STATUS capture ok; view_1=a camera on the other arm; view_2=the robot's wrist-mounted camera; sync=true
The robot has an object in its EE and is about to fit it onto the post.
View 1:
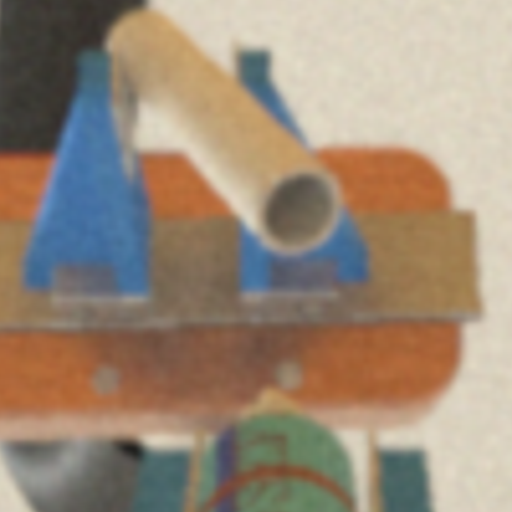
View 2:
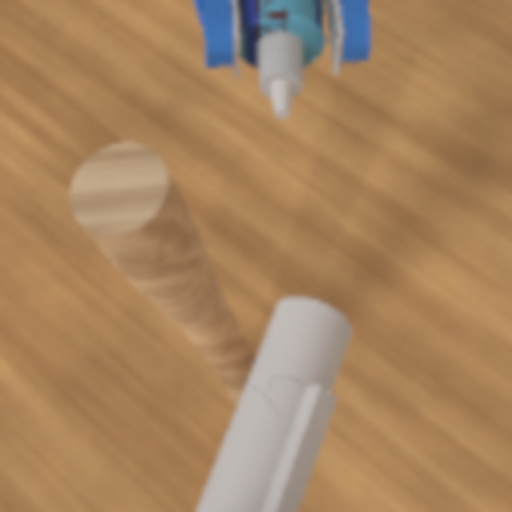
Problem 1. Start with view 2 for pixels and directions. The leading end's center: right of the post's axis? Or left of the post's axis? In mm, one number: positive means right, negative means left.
3.5
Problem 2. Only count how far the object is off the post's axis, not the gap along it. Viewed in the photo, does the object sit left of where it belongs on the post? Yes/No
No
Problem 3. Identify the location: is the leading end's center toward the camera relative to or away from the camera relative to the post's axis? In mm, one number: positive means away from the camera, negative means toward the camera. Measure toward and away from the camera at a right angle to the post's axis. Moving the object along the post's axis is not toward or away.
5.1
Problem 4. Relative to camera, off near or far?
Far
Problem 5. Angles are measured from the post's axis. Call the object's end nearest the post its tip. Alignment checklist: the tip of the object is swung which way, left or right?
right
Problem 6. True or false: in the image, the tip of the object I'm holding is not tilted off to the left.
True
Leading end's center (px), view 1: [299, 210]
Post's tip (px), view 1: [272, 398]
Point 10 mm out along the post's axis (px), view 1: [269, 344]
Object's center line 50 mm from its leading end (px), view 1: [157, 60]
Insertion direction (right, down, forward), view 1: [0.05, 0.26, -0.96]
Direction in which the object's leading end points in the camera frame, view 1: [0.40, 0.25, -0.88]
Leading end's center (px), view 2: [314, 318]
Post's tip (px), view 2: [282, 114]
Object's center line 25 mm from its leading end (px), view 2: [251, 489]
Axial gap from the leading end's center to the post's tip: 30.5 mm
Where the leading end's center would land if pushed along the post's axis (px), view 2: [306, 134]
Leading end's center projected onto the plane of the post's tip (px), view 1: [312, 351]
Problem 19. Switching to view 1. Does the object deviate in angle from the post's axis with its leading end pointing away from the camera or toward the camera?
Away
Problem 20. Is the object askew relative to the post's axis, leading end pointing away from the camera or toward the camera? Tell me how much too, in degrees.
Away, 2°
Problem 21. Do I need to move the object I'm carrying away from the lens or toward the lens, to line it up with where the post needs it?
I need to move it away from the lens.
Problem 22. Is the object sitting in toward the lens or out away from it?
in
